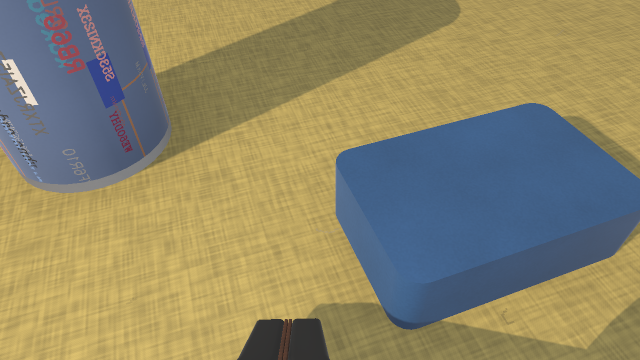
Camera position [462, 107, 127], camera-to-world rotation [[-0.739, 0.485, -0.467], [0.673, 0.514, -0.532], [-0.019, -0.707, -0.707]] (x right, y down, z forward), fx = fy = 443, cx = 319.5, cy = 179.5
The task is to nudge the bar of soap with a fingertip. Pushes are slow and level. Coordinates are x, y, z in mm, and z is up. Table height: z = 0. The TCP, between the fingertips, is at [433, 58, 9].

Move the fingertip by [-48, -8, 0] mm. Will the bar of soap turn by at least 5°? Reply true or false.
true

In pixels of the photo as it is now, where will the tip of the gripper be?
[383, 230]
